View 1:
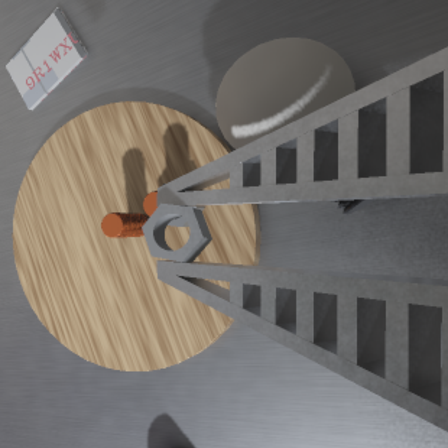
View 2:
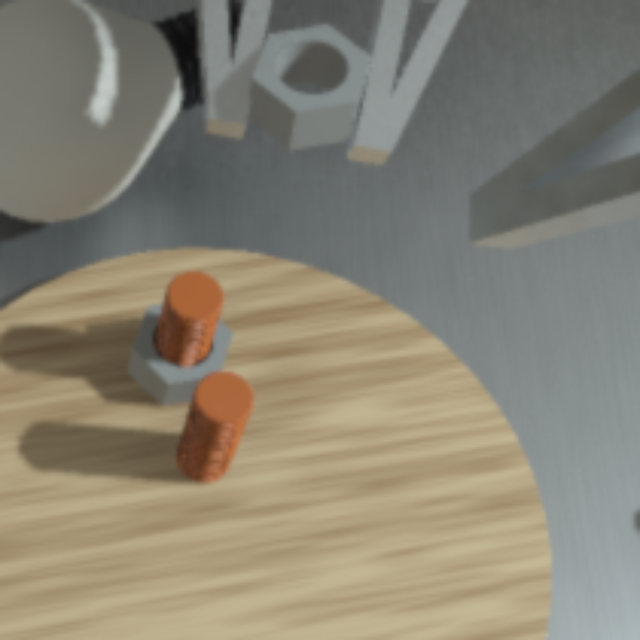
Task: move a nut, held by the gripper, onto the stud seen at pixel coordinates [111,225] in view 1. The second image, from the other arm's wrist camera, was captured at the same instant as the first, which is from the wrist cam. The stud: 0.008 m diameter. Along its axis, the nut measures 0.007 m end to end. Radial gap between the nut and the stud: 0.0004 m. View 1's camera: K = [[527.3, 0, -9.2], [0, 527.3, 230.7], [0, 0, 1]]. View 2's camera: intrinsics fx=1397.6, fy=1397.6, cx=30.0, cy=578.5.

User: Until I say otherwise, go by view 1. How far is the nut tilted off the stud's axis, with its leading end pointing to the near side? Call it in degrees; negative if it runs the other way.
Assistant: -3
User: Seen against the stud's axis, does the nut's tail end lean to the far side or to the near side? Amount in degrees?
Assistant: 3 deg to the near side
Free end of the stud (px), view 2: (224, 396)
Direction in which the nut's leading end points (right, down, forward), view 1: [0.64, 0.08, 0.76]
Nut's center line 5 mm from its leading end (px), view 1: (174, 232)
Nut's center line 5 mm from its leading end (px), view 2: (310, 78)
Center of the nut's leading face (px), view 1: (182, 234)
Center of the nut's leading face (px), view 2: (304, 108)
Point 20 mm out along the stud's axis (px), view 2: (253, 313)
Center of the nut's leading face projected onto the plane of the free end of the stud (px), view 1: (212, 232)
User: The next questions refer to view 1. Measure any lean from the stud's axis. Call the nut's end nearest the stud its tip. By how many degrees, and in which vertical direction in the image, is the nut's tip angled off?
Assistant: 6° down
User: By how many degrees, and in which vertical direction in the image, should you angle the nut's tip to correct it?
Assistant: 6° up
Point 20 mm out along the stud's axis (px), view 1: (74, 225)
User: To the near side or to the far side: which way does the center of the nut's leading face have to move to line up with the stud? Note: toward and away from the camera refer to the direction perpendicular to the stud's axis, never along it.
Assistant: Far side
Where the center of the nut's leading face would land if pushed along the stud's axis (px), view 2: (272, 205)
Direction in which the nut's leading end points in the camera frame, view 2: [0.05, 0.43, 0.90]
